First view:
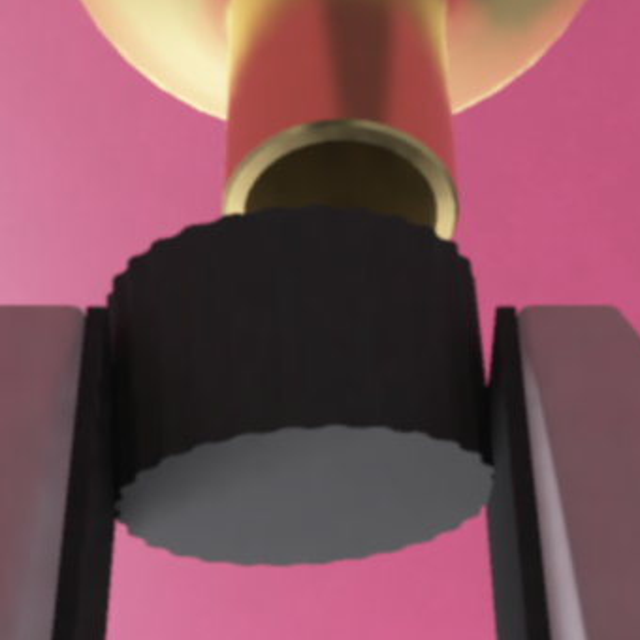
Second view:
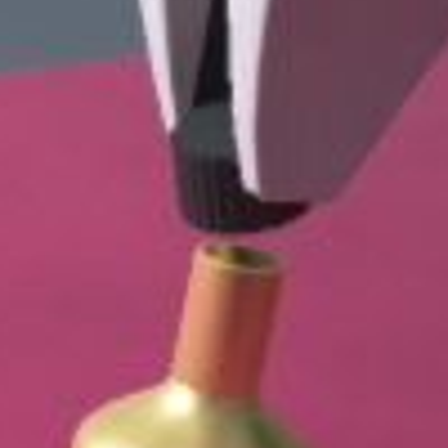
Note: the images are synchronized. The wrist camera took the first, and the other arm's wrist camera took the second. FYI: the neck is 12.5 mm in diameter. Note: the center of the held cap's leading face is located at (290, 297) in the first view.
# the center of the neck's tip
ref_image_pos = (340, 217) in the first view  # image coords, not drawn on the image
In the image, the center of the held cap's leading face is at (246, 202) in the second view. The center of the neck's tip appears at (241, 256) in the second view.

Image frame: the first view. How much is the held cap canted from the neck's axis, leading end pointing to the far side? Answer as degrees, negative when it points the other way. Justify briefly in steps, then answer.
If it were straight, the held cap would be seen about 43° from end-on
It's seen about 63° from end-on
Its back end leans 63 - 43 = 20° to the far side, so its leading end points to the near side
=> -20

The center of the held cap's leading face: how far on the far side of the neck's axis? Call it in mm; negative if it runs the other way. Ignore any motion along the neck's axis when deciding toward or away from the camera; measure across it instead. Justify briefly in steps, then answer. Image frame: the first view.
The first view: leading end at (290, 297), neck at (340, 217)
The second view: leading end at (246, 202), neck at (241, 256)
Let g be the gap along the axis, d the offset away from the first view's camera, and s the offset to the right in the first view
s ≈ -2.6 mm
In the first view it looks 3.9 mm out along the axis: 0.65 g + 0.76 d + 0.01 s = 3.9
In the second view it looks 7.1 mm out along the axis: 0.96 g - 0.13 d - 0.24 s = 7.1
Solving: g = 6.7 mm, d = -0.5 mm
=> -0.5

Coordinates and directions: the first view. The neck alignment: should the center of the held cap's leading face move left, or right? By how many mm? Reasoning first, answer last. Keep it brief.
Leading end at (290, 297), neck at (340, 217)
Gap along the axis ≈ 6.7 mm
Pushed straight on, it lands at (291, 209)
Its miss has a component of 49.0 px left
Scale that way ≈ 19.11 px/mm
Offset = 49.0 / 19.11 = 2.6 mm
=> 2.6 mm right

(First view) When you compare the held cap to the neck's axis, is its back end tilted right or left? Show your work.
Leading end at (290, 297)
10 mm back along its center line: (305, 483)
If it were straight, that would be at (290, 444)
The difference has a component of 13.9 px right
At about 21.1 px/mm, that's 13.9 / 21.1 = 0.7 mm
Its back end leans asin(0.7 / 10) = 4° that way, so its leading end points left
=> Right
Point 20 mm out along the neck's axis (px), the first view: (346, 504)
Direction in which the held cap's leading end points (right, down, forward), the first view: [-0.07, -0.93, 0.36]
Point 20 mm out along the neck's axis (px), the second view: (272, 110)
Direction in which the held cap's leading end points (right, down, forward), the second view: [0.15, 0.80, 0.59]
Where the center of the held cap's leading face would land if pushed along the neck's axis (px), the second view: (237, 250)
